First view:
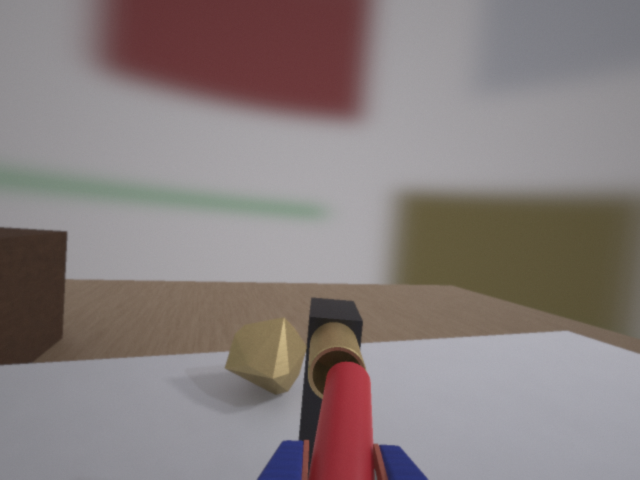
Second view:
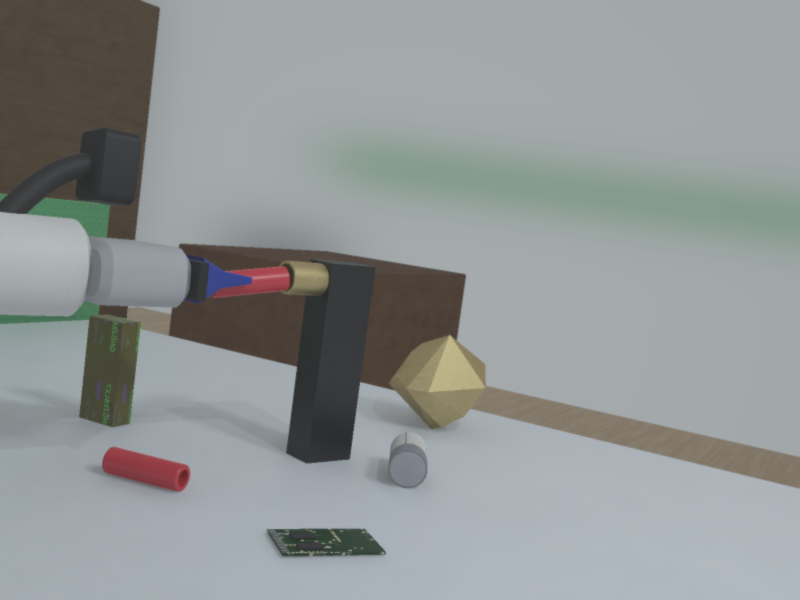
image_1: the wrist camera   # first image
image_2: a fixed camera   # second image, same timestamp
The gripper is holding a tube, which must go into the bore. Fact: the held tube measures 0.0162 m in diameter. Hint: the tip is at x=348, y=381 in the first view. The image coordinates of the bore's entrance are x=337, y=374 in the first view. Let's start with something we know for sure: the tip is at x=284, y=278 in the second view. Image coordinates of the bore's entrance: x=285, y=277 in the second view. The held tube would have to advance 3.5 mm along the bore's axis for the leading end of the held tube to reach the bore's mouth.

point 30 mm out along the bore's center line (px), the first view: x=344, y=429
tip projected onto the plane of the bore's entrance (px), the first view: x=347, y=376
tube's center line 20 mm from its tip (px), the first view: x=345, y=425
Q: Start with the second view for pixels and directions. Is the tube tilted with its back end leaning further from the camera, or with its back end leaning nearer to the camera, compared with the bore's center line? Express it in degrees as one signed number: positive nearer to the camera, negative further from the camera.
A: -8
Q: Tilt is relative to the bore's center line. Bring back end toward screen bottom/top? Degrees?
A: Toward screen top, 8°
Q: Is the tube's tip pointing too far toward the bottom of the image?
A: No
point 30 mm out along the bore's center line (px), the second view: x=246, y=274
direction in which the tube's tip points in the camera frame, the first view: [0.14, -0.19, 0.97]
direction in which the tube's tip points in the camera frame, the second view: [0.84, -0.10, 0.54]
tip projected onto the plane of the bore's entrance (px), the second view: x=288, y=278
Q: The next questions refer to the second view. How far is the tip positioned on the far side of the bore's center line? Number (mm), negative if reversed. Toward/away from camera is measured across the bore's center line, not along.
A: -4
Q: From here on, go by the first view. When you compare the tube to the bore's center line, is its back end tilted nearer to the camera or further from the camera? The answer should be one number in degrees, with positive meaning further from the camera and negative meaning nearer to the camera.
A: 7
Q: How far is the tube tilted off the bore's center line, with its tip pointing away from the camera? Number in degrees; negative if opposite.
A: -7
